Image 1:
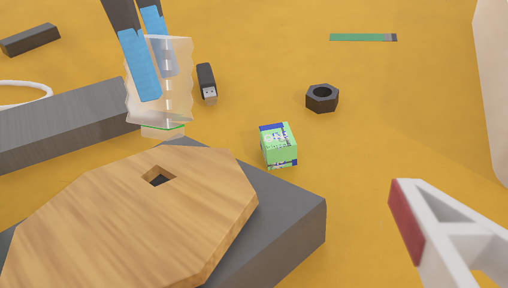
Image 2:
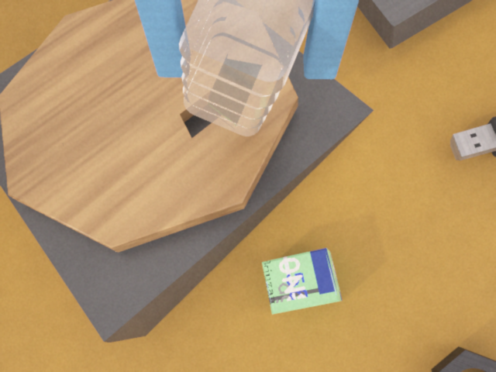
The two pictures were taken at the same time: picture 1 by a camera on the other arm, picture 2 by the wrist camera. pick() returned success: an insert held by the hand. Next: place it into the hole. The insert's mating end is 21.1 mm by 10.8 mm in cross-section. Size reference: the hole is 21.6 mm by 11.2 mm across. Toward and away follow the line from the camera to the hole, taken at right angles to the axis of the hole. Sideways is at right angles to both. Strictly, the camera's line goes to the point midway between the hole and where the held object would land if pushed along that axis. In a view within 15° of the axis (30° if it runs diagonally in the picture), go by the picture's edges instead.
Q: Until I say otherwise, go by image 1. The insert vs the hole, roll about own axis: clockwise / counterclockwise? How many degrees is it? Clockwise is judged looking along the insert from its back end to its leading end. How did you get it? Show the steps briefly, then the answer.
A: Across its leading end, its midline runs from (144, 133) to (177, 139)
Matched to the hole, that would run from (151, 131) to (170, 141)
So it's rolled about 27° counterclockwise
=> counterclockwise, 27°
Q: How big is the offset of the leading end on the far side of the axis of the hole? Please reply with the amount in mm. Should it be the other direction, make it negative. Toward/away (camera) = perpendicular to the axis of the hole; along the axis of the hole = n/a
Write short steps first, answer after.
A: Image 1: leading end at (160, 136), hole at (157, 176)
Image 2: leading end at (231, 95), hole at (205, 110)
Let g be the gap along the axis, d the offset away from image 1's camera, and s the offset to the right in image 1
s ≈ 8.9 mm
In image 1 it looks 17.6 mm out along the axis: 0.88 g + 0.48 d - 0.01 s = 17.6
In image 2 it looks 9.6 mm across the axis (right is positive): 1.0 d + 0.07 s = 9.6
Solving: g = 15.2 mm, d = 9.0 mm
=> 9.0
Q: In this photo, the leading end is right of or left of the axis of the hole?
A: right
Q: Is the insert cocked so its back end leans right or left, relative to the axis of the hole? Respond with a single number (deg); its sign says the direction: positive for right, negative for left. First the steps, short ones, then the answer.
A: Leading end at (160, 136)
30 mm back along its center line: (159, 76)
If it were straight, that would be at (139, 81)
The difference has a component of 21.2 px right
At about 2.14 px/mm, that's 21.2 / 2.14 = 9.9 mm
Its back end leans asin(9.9 / 30) = 19° that way, so its leading end points left
=> 19
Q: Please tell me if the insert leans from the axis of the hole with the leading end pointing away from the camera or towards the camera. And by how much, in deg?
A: towards, 6°
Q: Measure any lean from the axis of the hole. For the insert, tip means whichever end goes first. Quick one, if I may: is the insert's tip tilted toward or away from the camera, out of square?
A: Toward
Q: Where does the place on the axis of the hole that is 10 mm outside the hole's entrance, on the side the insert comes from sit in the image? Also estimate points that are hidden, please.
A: (150, 159)
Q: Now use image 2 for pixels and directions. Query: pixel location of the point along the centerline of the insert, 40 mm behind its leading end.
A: (246, 34)
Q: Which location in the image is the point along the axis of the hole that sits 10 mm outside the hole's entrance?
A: (200, 94)
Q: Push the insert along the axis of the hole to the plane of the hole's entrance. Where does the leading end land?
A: (237, 120)
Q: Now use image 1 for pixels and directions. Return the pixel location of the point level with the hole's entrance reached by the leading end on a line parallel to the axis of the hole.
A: (170, 161)
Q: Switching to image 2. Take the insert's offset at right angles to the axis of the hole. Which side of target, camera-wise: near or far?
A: Near.
